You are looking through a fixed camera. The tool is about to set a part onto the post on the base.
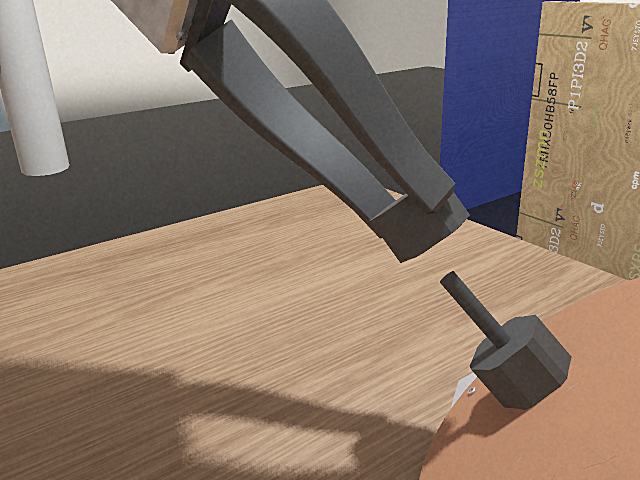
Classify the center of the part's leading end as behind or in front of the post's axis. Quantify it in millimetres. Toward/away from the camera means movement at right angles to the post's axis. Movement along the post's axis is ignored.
Behind, 7.0 mm

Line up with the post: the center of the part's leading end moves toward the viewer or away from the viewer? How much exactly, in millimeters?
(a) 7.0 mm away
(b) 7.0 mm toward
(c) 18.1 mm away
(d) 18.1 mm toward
b

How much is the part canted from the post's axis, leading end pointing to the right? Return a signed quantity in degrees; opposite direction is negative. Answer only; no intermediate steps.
-5

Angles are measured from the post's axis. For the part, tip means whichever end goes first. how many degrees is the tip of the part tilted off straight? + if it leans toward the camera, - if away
+3°

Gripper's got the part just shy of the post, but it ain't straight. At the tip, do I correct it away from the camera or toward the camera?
Away

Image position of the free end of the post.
[446, 277]

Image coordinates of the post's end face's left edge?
[439, 282]

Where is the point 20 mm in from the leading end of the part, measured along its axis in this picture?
[405, 198]

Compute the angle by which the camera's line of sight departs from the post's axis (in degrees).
76°

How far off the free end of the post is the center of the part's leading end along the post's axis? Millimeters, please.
13.1 mm

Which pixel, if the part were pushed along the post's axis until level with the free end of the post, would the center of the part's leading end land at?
[455, 263]

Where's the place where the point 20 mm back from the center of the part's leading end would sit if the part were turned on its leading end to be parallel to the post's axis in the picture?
[402, 201]

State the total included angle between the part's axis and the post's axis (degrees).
6°
